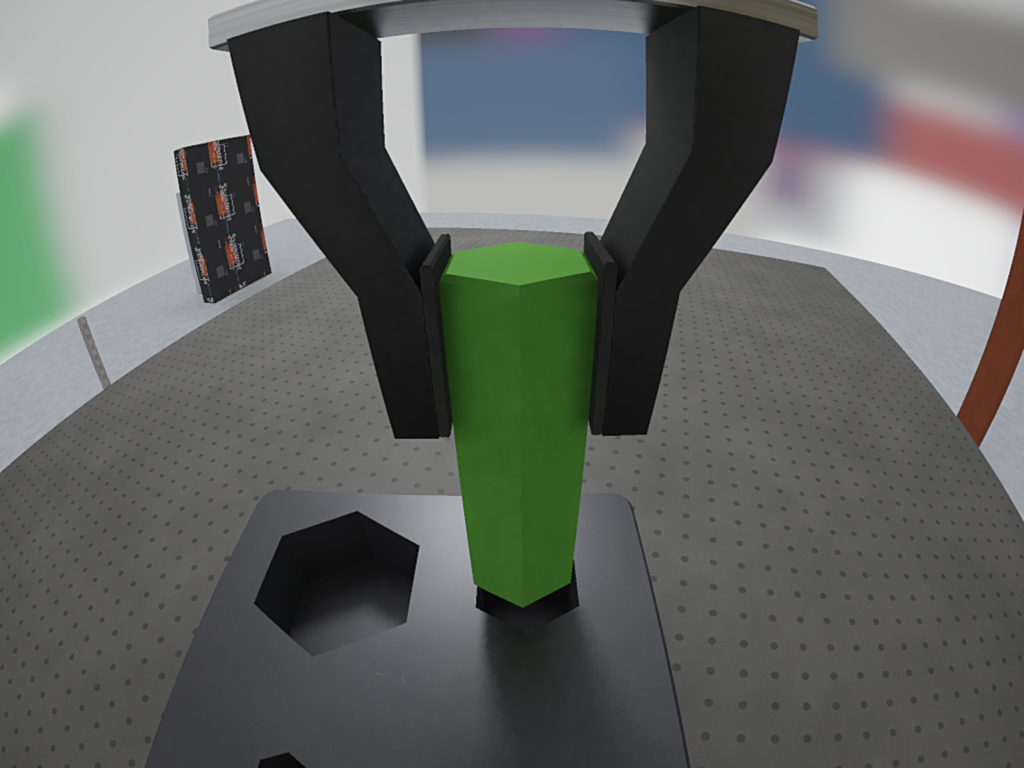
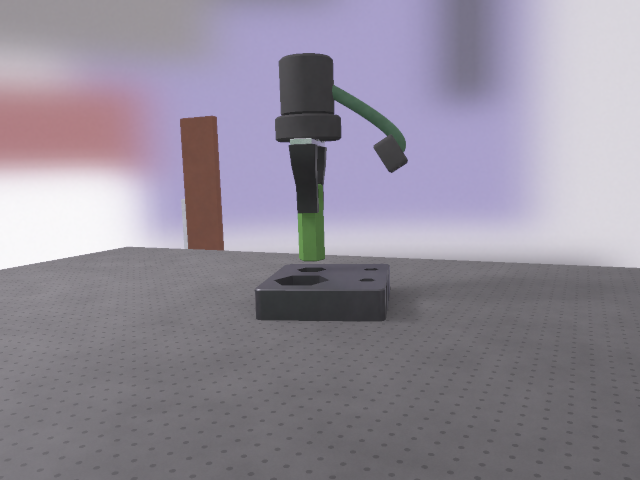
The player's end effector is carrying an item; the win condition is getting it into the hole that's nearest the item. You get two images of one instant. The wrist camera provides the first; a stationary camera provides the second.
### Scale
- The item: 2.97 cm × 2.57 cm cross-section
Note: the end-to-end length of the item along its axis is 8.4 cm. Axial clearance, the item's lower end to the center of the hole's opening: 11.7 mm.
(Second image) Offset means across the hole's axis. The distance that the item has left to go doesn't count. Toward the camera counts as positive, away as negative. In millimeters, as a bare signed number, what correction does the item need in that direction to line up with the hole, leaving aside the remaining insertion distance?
-1.7
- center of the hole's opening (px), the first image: (526, 583)
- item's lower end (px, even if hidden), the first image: (521, 564)
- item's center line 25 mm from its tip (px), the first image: (521, 504)
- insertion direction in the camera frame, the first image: [0.02, 0.85, 0.52]
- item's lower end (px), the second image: (312, 259)
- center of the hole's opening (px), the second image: (311, 269)
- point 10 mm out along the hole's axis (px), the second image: (311, 260)
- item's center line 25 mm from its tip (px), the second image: (311, 237)
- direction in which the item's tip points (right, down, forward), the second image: [0.03, 0.99, 0.13]
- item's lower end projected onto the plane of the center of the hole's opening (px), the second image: (312, 269)
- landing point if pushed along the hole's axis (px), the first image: (521, 587)
